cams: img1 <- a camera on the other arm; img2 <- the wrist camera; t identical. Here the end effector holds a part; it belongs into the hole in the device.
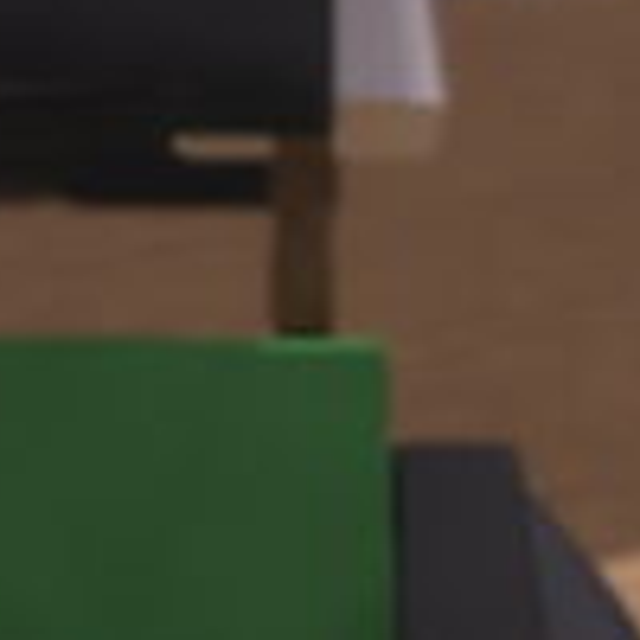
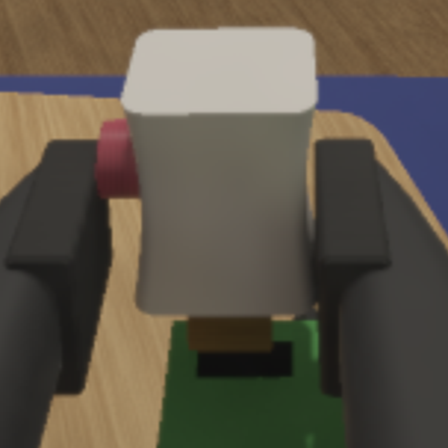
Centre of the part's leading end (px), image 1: [303, 335]
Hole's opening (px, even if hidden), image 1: [275, 357]
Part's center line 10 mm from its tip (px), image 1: [303, 162]
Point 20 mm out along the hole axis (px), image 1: [276, 15]
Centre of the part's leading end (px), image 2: [231, 338]
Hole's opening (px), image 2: [245, 359]
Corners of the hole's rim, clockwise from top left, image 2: [198, 341], [292, 341], [293, 377], [195, 377]
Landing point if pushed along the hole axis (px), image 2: [231, 347]
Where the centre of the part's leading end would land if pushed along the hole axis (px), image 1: [303, 359]
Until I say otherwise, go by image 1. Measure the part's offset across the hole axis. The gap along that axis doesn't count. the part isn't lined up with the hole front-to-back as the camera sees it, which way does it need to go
forward, toward the camera
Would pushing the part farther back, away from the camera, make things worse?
Yes
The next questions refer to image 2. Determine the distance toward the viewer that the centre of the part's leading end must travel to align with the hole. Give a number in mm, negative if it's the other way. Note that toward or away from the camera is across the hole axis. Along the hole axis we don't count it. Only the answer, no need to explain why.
2
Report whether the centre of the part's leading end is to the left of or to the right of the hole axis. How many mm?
2 mm left
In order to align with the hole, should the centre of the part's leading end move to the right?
Yes
